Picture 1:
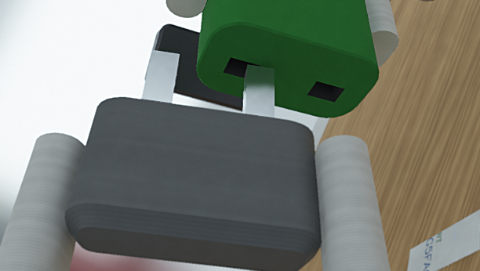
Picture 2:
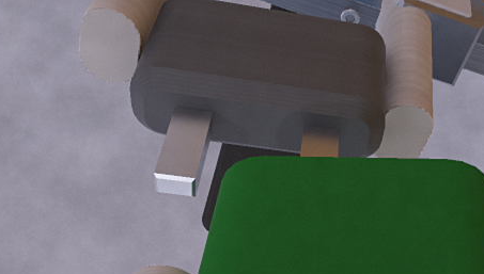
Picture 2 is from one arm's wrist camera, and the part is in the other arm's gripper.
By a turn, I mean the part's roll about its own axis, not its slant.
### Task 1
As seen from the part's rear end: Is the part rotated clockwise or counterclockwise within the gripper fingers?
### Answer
clockwise

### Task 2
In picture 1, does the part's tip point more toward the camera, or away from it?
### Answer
away

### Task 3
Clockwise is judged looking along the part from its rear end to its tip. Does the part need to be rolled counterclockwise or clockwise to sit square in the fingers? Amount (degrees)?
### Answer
counterclockwise, 10°

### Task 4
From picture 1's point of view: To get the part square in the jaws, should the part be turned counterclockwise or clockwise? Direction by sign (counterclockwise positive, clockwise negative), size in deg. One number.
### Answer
10

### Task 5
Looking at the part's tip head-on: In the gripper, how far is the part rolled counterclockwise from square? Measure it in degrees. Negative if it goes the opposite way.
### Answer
10
